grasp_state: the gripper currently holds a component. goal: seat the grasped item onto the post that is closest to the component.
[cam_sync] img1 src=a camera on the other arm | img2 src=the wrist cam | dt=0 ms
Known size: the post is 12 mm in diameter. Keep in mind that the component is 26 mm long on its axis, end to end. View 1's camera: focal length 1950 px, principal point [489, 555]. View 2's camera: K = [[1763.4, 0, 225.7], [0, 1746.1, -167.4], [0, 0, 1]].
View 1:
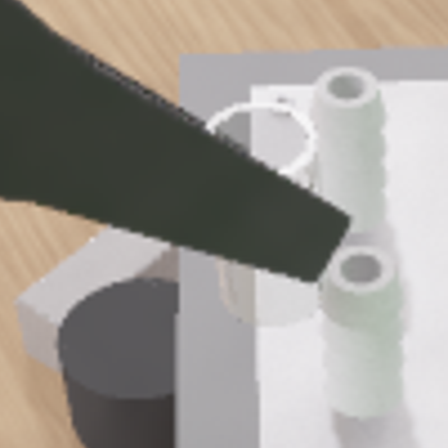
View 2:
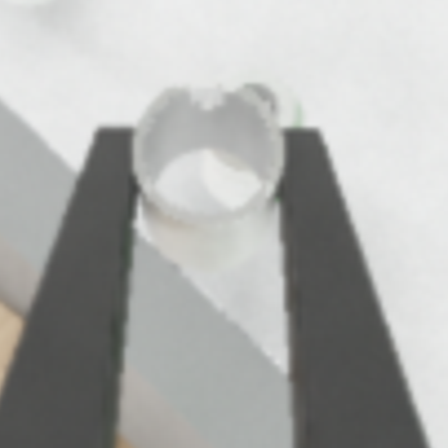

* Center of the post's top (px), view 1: [361, 269]
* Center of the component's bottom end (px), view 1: [275, 289]
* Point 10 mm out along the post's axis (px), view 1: [359, 214]
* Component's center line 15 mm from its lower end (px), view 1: [266, 207]
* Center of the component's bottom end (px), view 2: [208, 205]
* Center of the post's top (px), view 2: [254, 108]
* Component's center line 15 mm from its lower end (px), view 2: [208, 175]
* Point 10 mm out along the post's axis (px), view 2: [256, 81]
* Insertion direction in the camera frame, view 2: [-0.01, 0.43, 0.90]
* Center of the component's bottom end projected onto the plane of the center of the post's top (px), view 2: [208, 206]
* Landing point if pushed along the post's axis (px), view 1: [276, 293]

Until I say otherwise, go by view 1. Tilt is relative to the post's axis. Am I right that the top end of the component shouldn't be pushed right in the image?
No

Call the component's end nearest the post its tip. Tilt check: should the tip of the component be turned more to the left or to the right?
left

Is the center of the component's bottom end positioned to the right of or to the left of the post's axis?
Left

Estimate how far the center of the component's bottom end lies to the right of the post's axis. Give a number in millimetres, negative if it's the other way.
-12

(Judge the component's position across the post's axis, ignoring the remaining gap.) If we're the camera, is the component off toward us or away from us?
toward us

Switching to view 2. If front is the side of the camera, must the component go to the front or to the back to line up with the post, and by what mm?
To the back, 12 mm.
